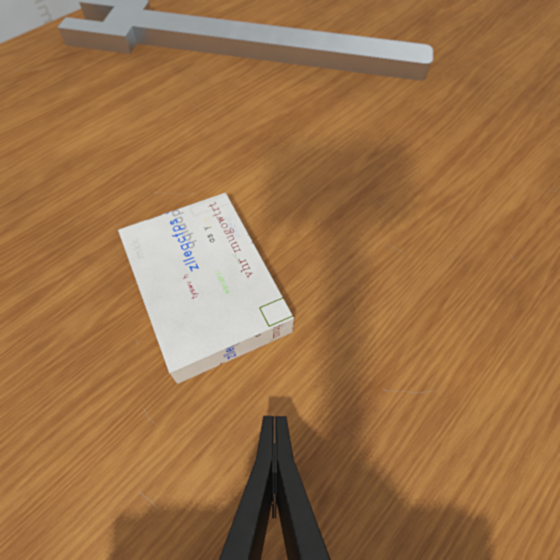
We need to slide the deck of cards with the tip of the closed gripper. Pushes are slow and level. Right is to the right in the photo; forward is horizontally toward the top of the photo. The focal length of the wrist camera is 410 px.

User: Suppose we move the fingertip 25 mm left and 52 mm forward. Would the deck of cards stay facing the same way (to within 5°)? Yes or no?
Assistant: Yes
